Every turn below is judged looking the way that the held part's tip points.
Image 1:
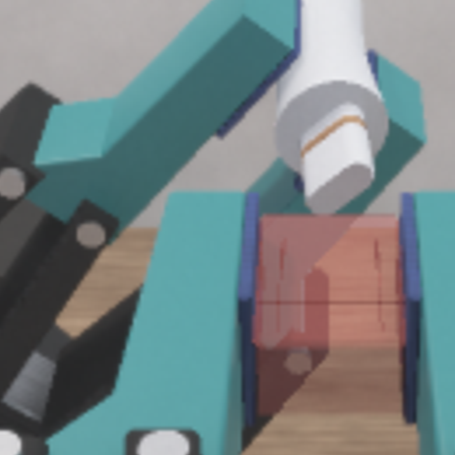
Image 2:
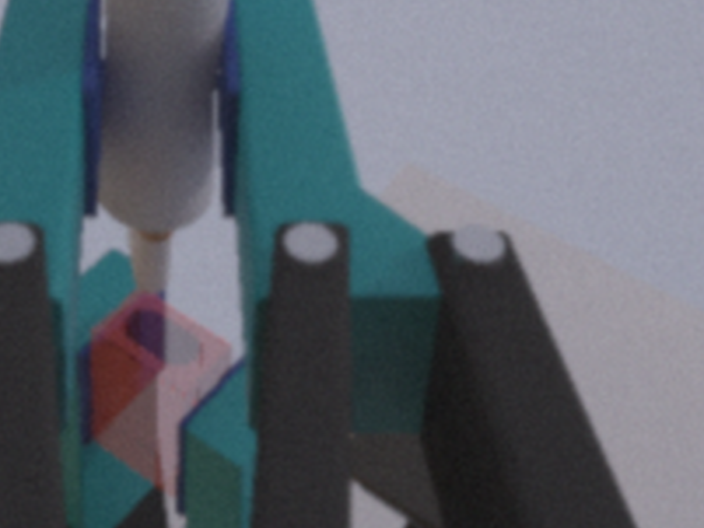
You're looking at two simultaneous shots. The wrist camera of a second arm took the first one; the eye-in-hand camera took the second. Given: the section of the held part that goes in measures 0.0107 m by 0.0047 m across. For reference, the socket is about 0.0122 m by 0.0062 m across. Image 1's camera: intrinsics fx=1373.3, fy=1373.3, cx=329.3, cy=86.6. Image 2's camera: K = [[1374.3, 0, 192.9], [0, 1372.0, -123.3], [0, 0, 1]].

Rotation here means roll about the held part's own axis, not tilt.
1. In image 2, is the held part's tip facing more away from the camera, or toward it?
Away
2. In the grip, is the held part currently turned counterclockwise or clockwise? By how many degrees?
10 deg counterclockwise
